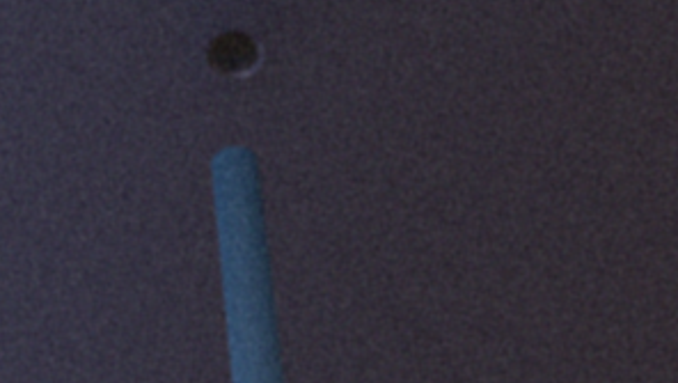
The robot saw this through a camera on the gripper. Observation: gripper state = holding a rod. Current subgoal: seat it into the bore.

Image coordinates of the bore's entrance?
(234, 54)
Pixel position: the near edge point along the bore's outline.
(234, 33)
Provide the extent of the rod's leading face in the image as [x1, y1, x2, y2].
[217, 146, 251, 172]
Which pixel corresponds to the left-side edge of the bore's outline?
(209, 54)
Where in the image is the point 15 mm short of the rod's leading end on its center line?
(248, 283)
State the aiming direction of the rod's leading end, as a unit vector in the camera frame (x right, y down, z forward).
[-0.11, -0.80, 0.59]
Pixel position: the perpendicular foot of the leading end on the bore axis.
(235, 102)
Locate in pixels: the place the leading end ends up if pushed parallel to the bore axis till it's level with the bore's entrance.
(234, 112)
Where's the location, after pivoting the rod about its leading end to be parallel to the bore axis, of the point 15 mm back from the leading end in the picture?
(235, 275)
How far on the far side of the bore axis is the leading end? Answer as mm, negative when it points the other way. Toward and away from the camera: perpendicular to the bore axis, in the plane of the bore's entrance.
6.2
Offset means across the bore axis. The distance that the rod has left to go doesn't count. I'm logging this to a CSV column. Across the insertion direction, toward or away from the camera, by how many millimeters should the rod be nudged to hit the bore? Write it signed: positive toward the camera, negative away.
6.2
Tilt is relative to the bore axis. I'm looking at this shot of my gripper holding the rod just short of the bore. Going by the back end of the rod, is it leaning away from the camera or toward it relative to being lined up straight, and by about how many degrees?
Away from the camera, 4°
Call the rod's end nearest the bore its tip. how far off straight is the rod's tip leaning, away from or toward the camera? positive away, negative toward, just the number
-4°
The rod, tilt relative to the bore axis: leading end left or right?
Left
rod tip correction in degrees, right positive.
4
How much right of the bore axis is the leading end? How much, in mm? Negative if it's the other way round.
-0.1
